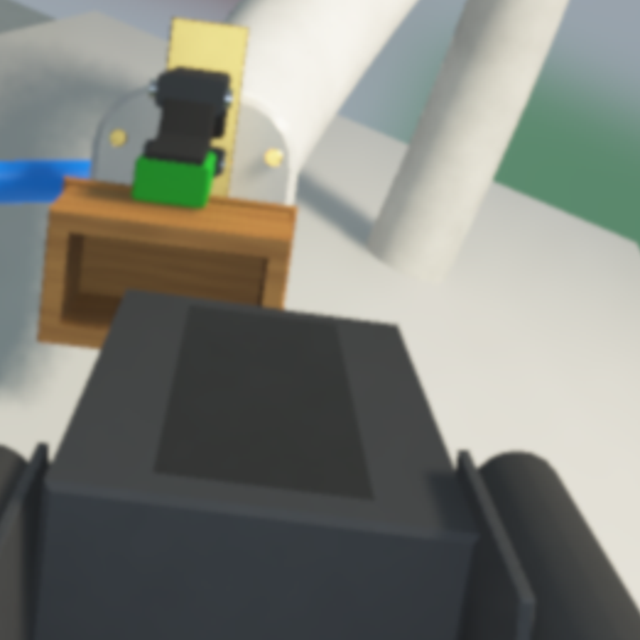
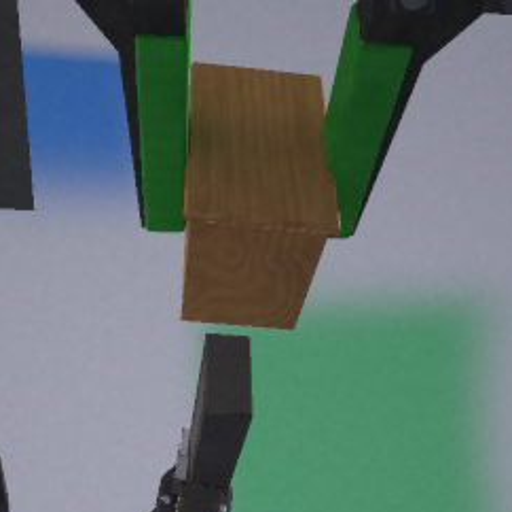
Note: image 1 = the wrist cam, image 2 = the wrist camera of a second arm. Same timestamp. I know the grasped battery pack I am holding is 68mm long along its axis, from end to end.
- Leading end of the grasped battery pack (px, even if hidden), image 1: (254, 365)
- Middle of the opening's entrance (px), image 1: (163, 291)
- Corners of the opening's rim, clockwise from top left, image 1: (68, 232), (268, 257), (256, 349), (59, 324)
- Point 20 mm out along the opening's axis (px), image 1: (154, 319)
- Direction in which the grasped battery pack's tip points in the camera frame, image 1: [0.00, -0.24, 0.97]
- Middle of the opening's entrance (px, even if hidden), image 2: (236, 255)
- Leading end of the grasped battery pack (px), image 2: (228, 372)
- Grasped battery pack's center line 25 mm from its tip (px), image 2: (219, 411)
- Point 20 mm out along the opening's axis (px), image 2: (225, 314)
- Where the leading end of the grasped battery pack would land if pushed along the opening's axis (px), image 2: (266, 212)
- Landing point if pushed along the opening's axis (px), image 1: (256, 262)
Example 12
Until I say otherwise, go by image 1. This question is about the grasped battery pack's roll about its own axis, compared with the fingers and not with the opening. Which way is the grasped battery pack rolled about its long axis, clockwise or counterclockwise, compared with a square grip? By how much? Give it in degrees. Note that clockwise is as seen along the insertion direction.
7° clockwise
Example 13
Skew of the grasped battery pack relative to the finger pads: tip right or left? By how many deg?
0°
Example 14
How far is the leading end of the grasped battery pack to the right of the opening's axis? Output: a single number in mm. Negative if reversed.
17.3
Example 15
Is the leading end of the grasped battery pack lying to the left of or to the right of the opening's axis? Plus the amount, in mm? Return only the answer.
17.3 mm right
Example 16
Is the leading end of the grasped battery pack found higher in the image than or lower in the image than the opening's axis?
Higher
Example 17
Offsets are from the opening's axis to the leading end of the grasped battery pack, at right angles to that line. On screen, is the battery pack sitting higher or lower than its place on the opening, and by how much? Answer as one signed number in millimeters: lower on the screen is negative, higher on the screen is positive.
+5.6 mm
